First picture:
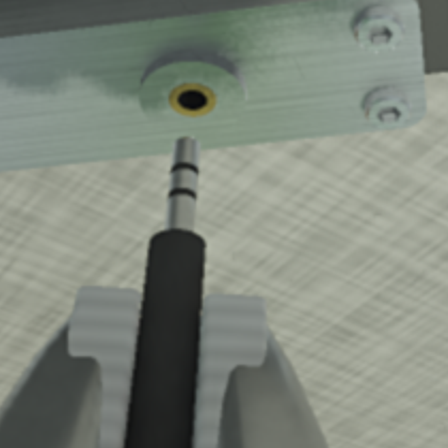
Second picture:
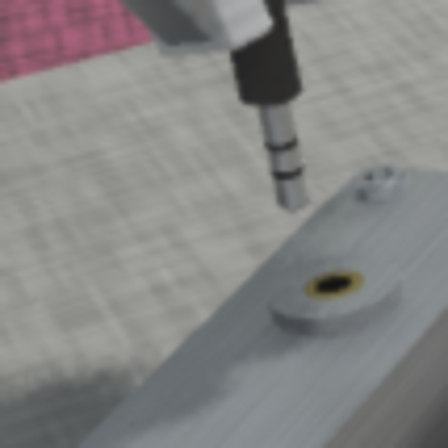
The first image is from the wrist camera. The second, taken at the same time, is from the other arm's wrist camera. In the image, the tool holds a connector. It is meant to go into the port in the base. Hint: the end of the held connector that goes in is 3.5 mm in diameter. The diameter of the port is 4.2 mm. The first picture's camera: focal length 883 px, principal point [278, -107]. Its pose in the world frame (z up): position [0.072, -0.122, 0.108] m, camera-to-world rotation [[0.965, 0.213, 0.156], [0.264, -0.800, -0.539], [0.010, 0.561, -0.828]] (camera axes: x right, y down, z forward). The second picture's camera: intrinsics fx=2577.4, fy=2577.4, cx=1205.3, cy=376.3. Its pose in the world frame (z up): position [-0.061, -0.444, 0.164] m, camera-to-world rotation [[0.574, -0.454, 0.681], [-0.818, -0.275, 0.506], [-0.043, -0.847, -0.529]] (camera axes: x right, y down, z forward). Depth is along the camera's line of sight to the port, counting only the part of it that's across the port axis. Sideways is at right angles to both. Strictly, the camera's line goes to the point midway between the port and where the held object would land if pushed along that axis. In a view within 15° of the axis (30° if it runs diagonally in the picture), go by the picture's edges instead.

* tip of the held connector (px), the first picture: [187, 142]
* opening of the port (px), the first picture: [192, 99]
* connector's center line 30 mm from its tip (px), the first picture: [163, 393]
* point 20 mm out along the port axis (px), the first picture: [180, 227]
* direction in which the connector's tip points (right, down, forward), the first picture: [0.00, -0.61, 0.79]
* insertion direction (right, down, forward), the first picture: [-0.01, -0.56, 0.83]
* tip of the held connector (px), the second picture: [294, 205]
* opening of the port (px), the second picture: [333, 285]
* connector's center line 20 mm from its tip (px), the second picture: [260, 43]
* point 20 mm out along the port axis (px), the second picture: [293, 125]
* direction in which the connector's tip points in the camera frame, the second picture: [-0.01, 0.83, 0.55]
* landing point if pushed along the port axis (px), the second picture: [314, 280]
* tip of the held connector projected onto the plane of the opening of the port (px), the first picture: [192, 85]
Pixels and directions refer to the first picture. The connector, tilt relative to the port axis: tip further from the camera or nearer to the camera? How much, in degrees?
nearer, 4°
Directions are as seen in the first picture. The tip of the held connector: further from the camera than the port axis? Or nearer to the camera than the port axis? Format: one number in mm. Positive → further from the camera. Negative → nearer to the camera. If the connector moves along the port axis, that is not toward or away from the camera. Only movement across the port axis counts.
-2.8
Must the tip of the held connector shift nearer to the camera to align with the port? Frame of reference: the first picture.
no
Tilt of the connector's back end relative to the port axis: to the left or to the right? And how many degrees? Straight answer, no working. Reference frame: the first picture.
0°
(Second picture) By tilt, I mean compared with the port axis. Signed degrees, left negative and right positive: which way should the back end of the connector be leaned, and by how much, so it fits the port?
-2°
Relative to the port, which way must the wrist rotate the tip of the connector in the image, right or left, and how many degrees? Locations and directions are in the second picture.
Right, 2 degrees
